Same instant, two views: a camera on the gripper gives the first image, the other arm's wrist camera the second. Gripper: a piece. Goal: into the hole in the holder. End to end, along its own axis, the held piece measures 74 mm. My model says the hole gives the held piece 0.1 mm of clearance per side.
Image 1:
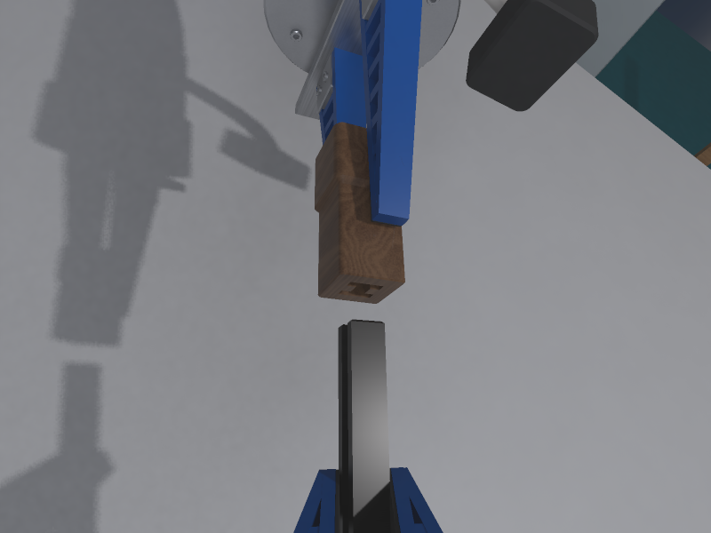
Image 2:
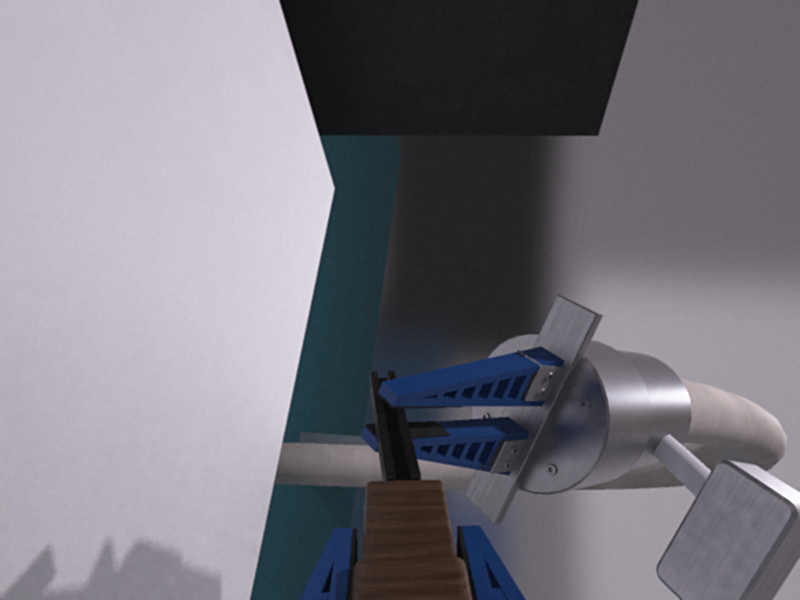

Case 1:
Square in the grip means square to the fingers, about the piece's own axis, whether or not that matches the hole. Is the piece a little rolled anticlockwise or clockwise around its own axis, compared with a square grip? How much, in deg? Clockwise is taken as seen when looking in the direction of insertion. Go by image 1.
Clockwise, 21°
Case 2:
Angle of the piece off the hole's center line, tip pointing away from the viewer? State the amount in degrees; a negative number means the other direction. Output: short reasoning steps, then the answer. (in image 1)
If it were straight, the piece would be seen about 73° from end-on
It's seen about 78° from end-on
Its back end leans 78 - 73 = 5° away from the viewer, so its tip points toward the viewer
Final answer: -5
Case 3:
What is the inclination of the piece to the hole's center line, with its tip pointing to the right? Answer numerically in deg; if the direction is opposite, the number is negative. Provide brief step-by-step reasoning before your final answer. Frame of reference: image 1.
Tip at (361, 323)
30 mm back along its center line: (362, 437)
If it were straight, that would be at (363, 437)
The difference has a component of 0.7 px to the left
At about 3.91 px/mm, that's 0.7 / 3.91 = 0.2 mm
Its back end leans asin(0.2 / 30) = 0° that way
Final answer: 0
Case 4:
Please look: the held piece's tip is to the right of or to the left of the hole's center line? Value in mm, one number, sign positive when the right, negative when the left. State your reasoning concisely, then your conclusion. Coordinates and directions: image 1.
Tip at (361, 323), hole at (360, 290)
Gap along the axis ≈ 9.9 mm
Pushed straight in, it lands at (360, 290)
Its miss has a component of 0.1 px to the left
Scale that way ≈ 3.49 px/mm
Offset = 0.1 / 3.49 = 0.0 mm
Final answer: 0.0
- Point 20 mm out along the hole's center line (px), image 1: (361, 359)
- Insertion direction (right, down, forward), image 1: [-0.02, -0.92, 0.40]
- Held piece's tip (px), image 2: (403, 491)
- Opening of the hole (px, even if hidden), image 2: (404, 513)
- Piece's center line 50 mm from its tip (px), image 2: (387, 408)
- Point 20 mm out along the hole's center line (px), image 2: (402, 471)
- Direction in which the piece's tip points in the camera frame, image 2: [0.11, 0.27, -0.96]
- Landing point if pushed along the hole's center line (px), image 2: (404, 513)
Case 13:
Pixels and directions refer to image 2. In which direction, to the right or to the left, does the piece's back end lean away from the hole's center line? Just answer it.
Left
